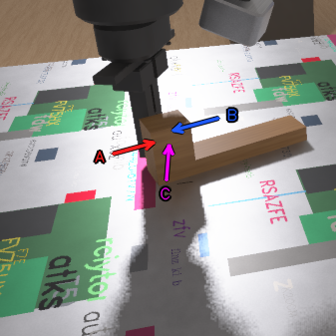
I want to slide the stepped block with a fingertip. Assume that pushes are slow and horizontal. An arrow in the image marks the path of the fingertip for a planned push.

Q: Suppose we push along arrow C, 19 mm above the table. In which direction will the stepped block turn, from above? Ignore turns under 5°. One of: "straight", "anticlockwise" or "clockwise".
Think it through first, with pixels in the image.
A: The push goes from (166, 179) to (169, 145).
In the image, it goes mostly up.
The center of mass is at (207, 144). Projected to the push's height, it's at (206, 138).
The push's line passes left of the center of mass.
Pushing up, left of the center of mass, turns it clockwise.
Answer: clockwise
